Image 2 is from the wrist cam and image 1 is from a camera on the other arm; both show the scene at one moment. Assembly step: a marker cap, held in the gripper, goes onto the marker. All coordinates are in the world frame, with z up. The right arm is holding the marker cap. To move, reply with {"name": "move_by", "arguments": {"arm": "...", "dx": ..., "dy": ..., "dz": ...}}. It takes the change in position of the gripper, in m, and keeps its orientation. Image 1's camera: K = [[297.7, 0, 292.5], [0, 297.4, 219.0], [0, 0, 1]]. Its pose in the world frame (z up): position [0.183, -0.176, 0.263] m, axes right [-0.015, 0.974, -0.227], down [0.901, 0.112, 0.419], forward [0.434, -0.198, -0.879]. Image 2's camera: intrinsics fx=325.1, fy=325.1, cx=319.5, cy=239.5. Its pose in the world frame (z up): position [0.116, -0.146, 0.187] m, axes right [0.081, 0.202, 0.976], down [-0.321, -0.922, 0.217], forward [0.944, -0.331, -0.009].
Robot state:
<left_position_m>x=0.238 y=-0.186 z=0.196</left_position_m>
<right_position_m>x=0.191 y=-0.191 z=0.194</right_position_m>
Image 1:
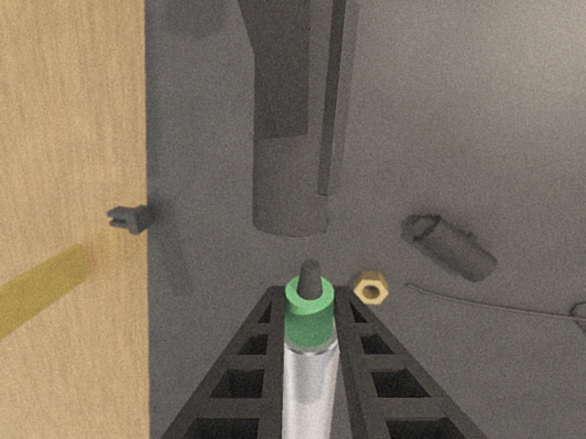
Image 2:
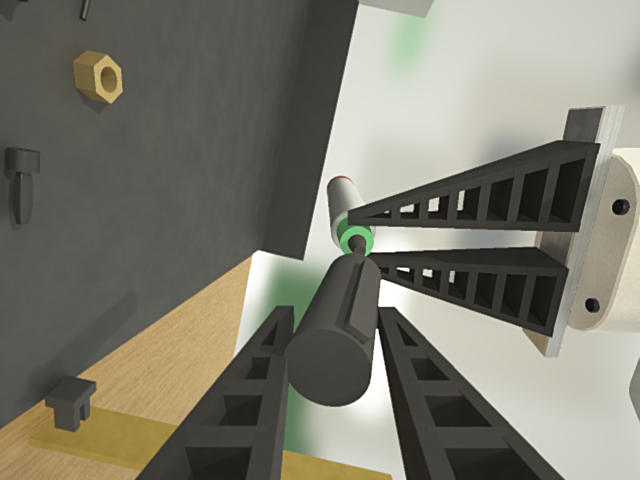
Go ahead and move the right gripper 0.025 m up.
{"name": "move_by", "arguments": {"arm": "right", "dx": 0.000, "dy": 0.000, "dz": 0.025}}
